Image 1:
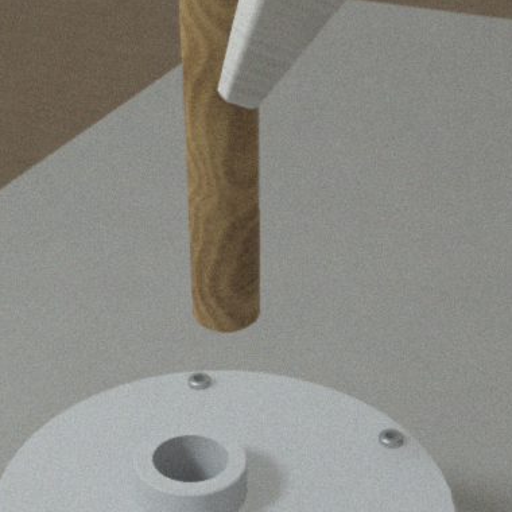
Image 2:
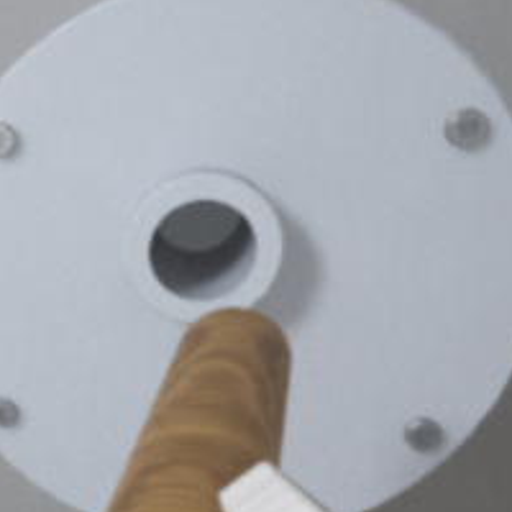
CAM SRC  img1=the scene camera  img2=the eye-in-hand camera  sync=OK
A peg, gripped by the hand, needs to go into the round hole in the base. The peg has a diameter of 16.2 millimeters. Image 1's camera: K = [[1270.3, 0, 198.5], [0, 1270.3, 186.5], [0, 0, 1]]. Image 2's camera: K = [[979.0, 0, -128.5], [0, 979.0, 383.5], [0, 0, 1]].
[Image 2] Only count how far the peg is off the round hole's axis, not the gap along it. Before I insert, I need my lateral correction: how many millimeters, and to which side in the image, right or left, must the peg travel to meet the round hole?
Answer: 4.5 mm, left

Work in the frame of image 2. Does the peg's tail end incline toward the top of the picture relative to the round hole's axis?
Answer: no

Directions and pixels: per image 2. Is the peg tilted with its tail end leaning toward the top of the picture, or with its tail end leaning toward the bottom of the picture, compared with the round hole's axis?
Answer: down

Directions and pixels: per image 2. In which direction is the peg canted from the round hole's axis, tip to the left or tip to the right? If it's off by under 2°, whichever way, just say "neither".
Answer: right

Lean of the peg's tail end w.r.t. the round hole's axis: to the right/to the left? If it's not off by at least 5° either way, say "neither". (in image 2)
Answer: left

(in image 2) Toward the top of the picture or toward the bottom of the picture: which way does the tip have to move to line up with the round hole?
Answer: up

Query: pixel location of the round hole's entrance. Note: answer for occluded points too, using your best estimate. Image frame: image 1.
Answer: [190, 458]

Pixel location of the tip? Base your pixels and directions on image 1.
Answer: [226, 316]

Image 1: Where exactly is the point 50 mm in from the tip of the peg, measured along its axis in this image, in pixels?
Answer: [222, 135]

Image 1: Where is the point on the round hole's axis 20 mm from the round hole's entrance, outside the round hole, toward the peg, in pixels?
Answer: [190, 391]

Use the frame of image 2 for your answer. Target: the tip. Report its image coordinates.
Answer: [234, 355]

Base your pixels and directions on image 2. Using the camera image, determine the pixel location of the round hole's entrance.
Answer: [202, 251]

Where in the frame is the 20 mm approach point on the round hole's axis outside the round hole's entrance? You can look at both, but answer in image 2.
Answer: [204, 274]

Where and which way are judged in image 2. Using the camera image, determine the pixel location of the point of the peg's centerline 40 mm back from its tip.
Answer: [204, 464]

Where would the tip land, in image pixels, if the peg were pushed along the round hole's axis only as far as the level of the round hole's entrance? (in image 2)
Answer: [222, 290]

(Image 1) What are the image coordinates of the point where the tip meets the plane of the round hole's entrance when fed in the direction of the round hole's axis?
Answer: [224, 458]

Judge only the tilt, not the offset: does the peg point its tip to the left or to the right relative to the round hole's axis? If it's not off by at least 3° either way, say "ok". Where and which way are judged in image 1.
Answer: ok

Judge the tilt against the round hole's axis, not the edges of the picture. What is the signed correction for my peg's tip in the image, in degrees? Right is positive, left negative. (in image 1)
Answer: -2°

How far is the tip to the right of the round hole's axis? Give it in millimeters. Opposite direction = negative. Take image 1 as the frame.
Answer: 8.6
